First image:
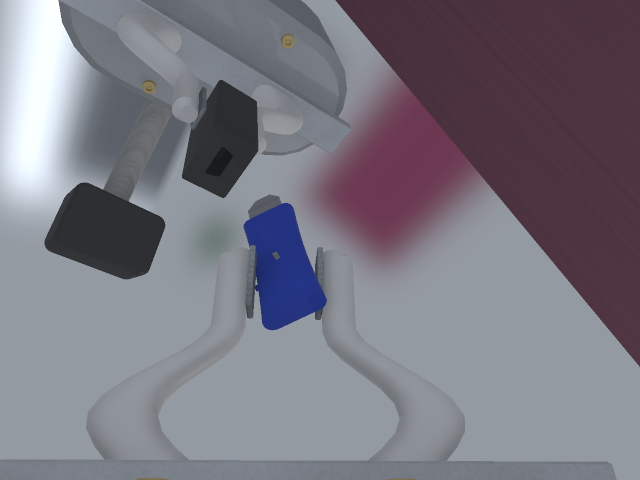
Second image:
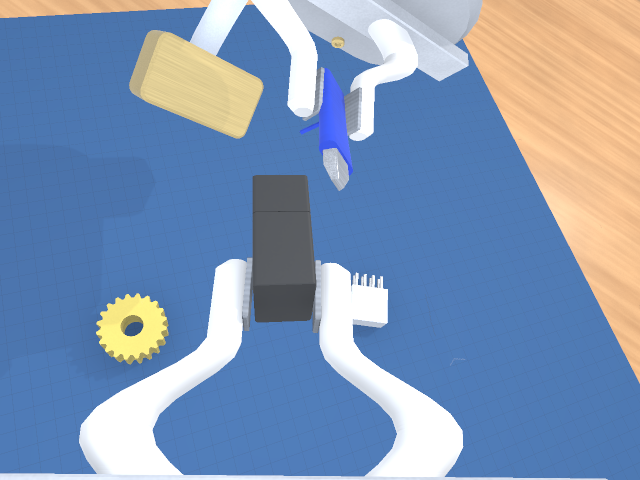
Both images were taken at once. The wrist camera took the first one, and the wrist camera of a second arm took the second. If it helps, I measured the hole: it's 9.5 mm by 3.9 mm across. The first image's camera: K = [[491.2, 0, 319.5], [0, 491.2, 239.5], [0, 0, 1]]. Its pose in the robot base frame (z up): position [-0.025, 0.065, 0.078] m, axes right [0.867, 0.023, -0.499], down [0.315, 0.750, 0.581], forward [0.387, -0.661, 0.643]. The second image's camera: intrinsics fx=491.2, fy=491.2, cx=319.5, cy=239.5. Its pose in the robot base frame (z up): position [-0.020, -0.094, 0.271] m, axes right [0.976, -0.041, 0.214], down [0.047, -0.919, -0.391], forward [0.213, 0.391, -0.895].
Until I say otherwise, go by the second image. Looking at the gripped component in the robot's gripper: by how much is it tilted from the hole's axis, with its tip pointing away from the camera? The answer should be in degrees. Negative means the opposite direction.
-8
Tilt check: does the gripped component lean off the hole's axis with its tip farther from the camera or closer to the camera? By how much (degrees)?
closer, 8°
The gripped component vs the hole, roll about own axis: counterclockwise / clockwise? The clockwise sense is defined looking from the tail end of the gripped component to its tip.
clockwise
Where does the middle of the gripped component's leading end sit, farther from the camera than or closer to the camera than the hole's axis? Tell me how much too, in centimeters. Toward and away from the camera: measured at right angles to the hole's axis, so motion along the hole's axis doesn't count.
closer, 0.05 cm
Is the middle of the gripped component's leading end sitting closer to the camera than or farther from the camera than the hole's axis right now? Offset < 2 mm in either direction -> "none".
none
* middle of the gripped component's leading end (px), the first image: [263, 200]
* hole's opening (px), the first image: [219, 163]
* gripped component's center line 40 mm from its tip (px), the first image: [290, 296]
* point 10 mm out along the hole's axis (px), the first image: [217, 184]
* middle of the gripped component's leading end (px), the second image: [338, 184]
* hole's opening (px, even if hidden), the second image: [279, 199]
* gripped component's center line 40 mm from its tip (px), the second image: [330, 95]
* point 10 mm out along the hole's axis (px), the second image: [278, 169]
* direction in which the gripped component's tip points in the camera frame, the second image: [0.03, 0.76, -0.65]
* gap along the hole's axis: 0.29 cm
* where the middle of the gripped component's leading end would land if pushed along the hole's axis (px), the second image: [339, 193]
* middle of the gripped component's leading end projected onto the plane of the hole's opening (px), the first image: [263, 194]
